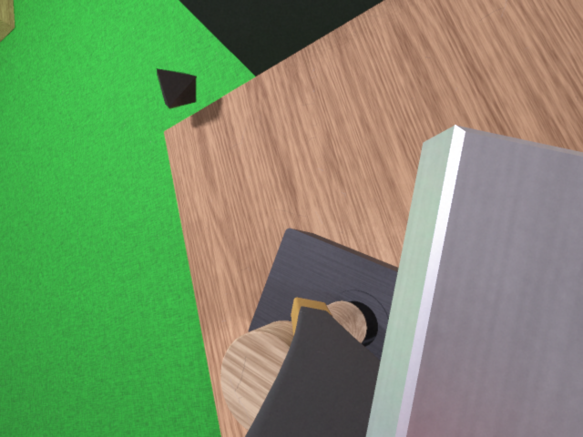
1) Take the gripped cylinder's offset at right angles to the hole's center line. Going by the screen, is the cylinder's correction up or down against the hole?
The correction is down on the screen.

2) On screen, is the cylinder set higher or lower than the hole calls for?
higher

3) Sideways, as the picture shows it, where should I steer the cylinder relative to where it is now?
Further right

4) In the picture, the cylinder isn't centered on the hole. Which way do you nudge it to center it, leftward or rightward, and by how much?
Rightward, 4.0 mm
